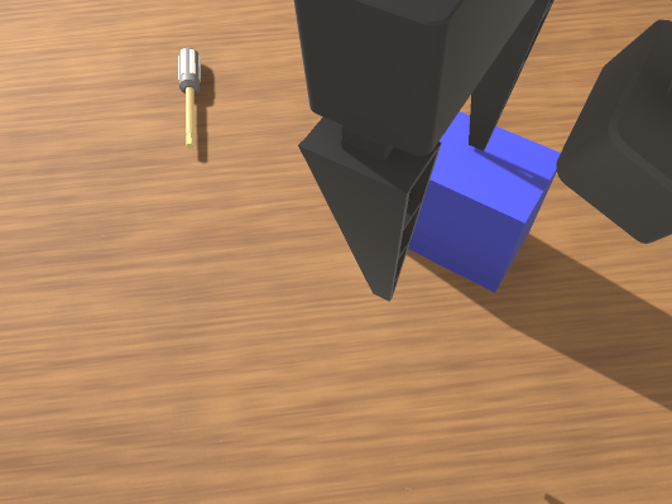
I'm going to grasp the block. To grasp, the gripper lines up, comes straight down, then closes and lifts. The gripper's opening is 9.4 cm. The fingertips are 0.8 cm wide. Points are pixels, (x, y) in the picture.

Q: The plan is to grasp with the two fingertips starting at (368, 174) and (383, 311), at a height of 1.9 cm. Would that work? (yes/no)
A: no
